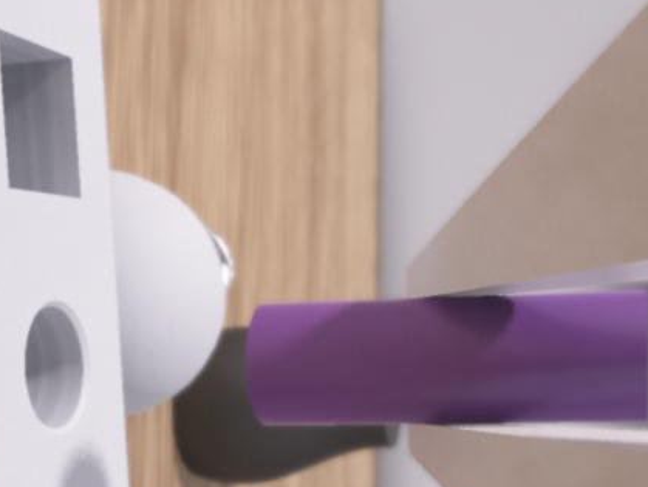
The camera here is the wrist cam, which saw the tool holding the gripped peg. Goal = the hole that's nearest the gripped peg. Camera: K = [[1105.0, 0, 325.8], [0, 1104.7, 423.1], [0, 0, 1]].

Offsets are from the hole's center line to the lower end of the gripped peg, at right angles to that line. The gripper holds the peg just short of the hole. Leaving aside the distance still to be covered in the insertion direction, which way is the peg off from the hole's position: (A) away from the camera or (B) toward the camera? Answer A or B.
A
